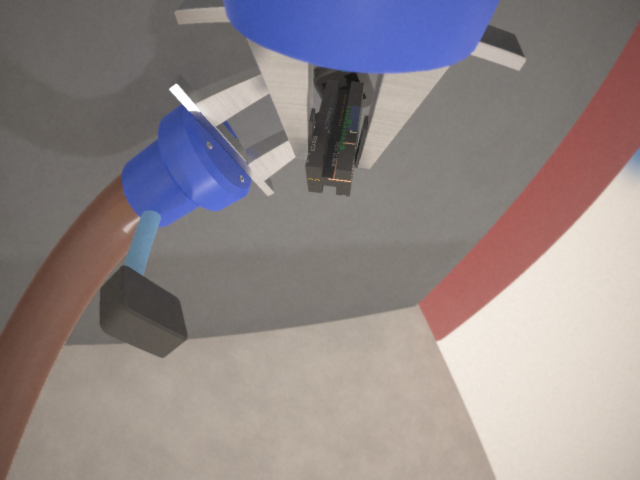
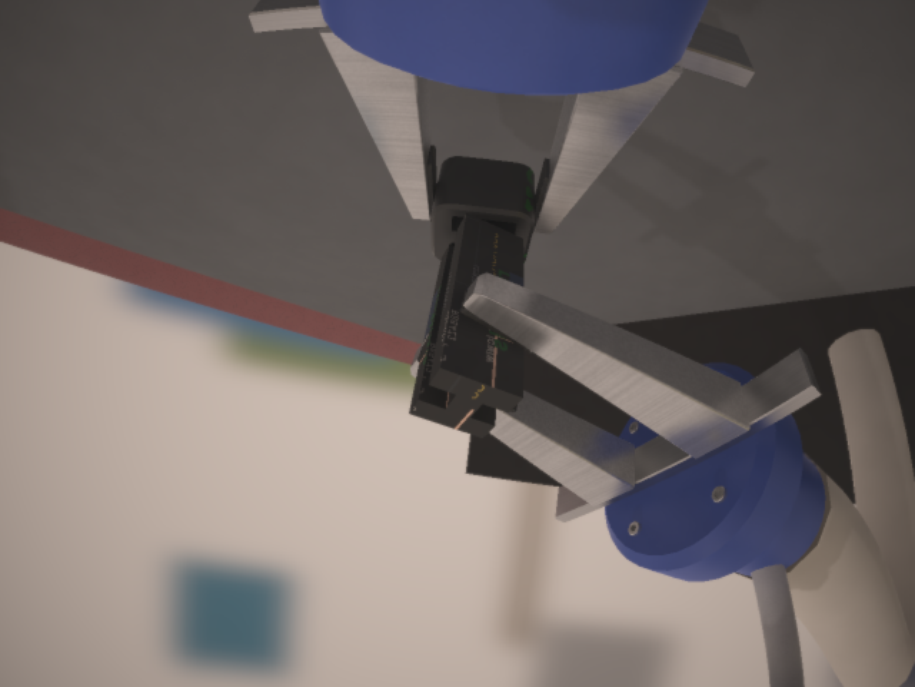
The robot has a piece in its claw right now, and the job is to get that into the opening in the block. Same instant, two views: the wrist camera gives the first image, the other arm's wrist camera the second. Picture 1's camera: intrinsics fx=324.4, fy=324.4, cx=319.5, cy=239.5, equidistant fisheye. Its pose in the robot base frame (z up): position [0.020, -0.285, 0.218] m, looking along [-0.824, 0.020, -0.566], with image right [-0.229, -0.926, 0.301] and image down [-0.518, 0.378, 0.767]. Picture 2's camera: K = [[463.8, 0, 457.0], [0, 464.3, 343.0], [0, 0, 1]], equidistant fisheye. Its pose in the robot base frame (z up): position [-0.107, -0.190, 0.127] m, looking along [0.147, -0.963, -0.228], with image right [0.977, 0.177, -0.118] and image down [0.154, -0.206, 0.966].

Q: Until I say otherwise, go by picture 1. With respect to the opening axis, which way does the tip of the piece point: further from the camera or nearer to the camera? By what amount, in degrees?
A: Nearer, 2°
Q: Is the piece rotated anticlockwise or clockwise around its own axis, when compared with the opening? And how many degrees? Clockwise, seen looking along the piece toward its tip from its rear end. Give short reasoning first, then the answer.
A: Across its tip, its midline runs from [327, 93] to [363, 96]
Matched to the opening, that would run from [329, 97] to [362, 91]
So it's rolled about 21° clockwise
Answer: Clockwise, 21°
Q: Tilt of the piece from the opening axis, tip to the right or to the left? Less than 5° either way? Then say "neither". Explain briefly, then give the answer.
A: Tip at [345, 94]
50 mm back along its center line: [332, 160]
If it were straight, that would be at [360, 153]
The difference has a component of 29.1 px to the left
At about 2.12 px/mm, that's 29.1 / 2.12 = 13.7 mm
Its rear end leans asin(13.7 / 50) = 16° that way, so its tip points to the right
Answer: Right
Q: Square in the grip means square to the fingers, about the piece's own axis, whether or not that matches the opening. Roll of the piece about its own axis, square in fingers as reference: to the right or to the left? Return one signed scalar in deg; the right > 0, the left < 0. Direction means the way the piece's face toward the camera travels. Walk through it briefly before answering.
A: Across its tip, its midline runs from [327, 93] to [363, 96]
Square in the fingers, that would run from [327, 91] to [362, 97]
So it's rolled about 5° to the left
Answer: -5
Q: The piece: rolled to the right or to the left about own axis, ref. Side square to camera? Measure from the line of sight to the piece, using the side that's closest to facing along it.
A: Left
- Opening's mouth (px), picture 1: [344, 91]
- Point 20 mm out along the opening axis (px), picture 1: [349, 110]
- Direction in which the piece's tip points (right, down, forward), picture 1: [0.17, -0.90, 0.41]
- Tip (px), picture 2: [481, 248]
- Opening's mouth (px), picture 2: [482, 240]
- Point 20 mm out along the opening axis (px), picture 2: [476, 289]
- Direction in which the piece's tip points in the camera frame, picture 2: [0.10, -0.73, 0.68]
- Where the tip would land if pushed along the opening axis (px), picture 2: [482, 240]
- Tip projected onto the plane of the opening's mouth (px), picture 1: [344, 91]
